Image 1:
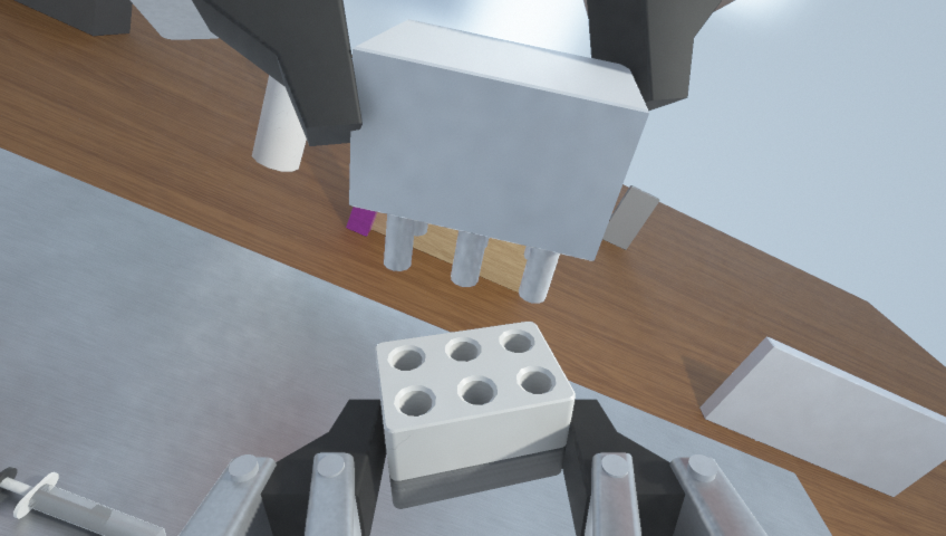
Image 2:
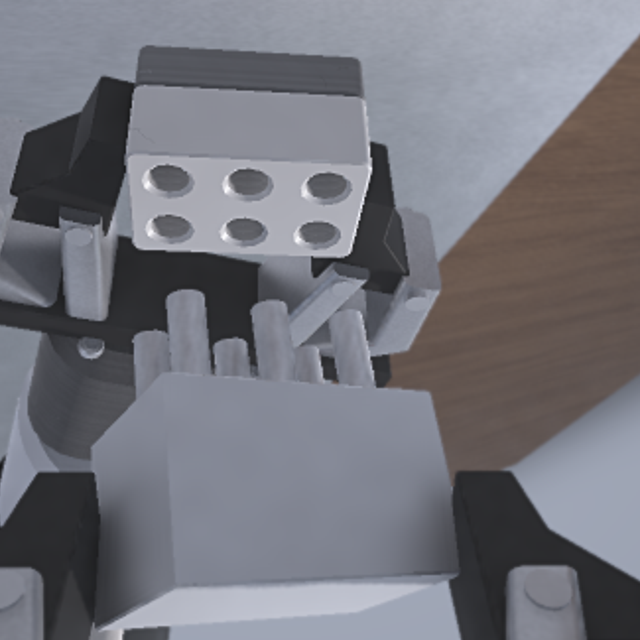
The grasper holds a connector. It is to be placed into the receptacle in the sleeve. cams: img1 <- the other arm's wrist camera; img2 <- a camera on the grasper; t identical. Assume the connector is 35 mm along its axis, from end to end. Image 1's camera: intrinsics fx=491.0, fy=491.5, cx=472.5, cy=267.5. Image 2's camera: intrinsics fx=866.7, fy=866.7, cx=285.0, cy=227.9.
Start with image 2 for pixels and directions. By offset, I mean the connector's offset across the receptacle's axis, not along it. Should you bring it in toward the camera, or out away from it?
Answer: Out away from it

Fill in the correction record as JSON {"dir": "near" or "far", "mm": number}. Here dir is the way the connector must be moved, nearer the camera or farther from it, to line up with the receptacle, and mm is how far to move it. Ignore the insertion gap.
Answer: {"dir": "far", "mm": 3.6}

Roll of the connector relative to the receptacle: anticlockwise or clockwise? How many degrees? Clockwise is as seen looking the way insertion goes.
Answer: 23° clockwise

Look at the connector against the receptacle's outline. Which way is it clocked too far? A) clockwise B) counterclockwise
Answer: A

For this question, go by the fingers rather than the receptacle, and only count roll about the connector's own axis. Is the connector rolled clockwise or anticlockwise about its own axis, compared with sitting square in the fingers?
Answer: clockwise

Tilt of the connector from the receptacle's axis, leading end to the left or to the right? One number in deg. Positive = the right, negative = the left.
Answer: -7

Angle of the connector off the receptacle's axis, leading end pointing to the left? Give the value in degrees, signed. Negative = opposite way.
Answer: 7

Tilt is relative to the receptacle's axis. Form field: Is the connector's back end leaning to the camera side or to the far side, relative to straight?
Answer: The back end leans 6° to the far side.

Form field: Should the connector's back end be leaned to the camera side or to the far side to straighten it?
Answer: The back end should be leaned 6° to the camera side.

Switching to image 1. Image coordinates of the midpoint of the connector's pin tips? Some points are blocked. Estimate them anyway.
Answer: (470, 260)

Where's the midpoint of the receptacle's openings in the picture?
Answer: (469, 368)

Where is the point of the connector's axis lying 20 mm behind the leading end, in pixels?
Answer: (490, 158)

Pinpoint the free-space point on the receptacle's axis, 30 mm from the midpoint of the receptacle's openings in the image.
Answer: (472, 237)

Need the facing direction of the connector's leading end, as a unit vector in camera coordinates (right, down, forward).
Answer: [-0.16, 0.80, 0.57]

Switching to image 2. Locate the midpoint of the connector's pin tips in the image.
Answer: (248, 327)

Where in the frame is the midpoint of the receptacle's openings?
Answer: (245, 210)

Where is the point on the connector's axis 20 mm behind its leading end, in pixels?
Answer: (266, 471)

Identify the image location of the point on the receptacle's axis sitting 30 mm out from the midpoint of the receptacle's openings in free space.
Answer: (242, 382)

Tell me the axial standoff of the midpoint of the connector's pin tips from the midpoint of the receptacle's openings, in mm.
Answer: 23.4

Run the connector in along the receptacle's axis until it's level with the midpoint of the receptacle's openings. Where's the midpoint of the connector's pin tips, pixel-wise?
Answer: (250, 195)

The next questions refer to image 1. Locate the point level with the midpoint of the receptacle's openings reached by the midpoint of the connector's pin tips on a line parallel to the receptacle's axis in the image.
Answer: (468, 355)

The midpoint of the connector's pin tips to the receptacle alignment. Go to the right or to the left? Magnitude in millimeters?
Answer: 0.4 mm right
